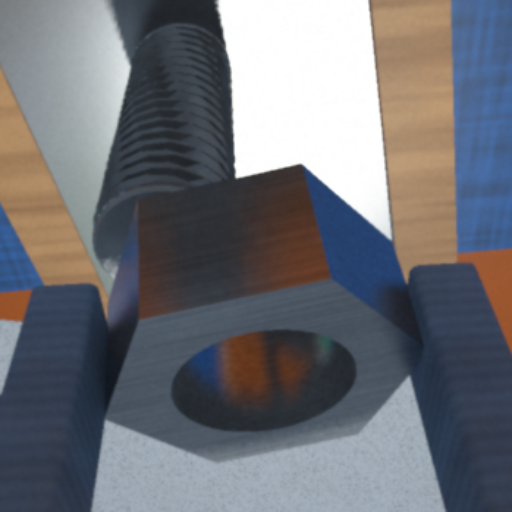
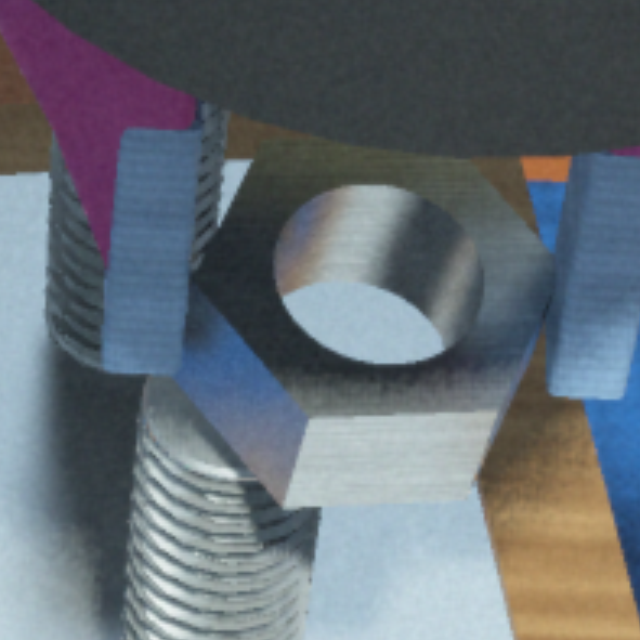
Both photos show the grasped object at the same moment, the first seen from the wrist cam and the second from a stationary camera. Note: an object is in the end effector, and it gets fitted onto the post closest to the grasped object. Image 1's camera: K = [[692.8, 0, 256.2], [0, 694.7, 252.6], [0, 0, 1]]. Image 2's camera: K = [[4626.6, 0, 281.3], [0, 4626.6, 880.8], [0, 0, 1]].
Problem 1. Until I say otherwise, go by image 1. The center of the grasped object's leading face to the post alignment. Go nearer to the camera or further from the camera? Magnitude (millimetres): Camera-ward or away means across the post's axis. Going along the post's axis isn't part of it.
1.0 mm further

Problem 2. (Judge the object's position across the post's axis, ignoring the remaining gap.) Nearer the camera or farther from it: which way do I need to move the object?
Farther from it.

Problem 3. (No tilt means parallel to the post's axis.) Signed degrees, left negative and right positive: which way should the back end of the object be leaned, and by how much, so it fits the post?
-5°

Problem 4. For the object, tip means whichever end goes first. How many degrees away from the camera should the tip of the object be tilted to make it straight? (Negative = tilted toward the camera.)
8°

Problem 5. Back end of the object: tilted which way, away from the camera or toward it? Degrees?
Away from the camera, 8°
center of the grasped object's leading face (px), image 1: (247, 270)
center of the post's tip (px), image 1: (164, 247)
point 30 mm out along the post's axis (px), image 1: (138, 504)
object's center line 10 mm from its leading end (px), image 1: (259, 352)
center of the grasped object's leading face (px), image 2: (350, 368)
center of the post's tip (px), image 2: (237, 401)
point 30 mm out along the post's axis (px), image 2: (264, 138)
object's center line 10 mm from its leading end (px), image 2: (371, 299)
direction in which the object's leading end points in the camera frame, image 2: [-0.15, 0.44, 0.88]
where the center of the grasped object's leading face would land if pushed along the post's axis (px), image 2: (345, 405)
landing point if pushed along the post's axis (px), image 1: (246, 242)

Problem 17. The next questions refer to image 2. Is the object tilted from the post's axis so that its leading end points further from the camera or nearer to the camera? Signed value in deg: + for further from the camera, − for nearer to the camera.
+8

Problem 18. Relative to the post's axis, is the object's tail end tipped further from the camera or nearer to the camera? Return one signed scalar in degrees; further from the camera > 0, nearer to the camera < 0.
-8
